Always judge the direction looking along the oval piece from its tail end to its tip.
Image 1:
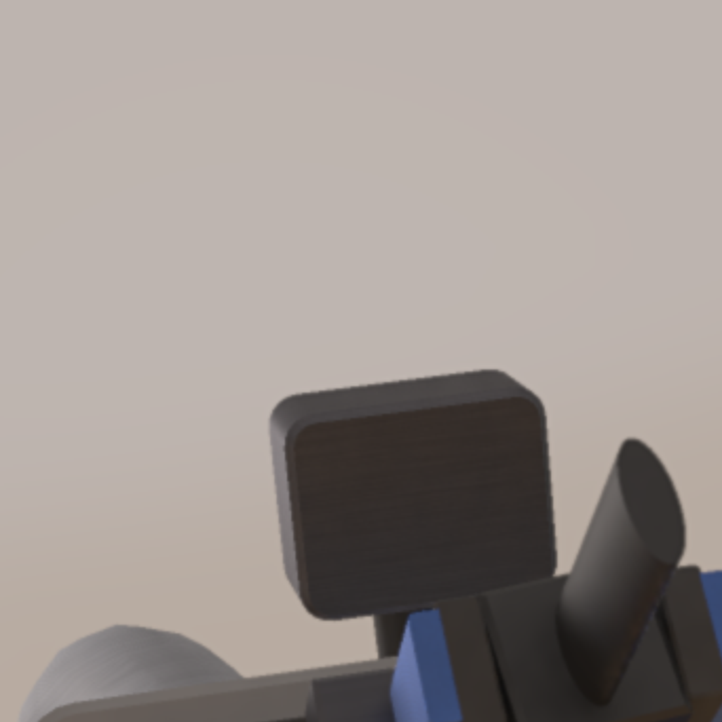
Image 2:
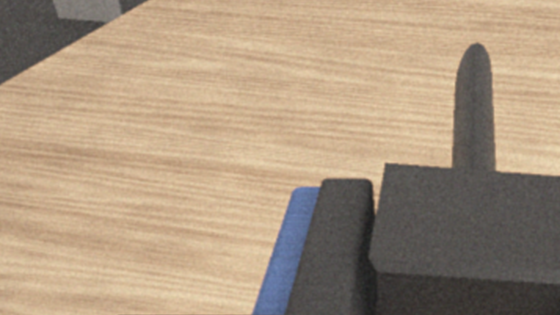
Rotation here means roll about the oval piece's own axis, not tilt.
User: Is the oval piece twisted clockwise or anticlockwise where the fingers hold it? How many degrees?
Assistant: clockwise, 5 deg
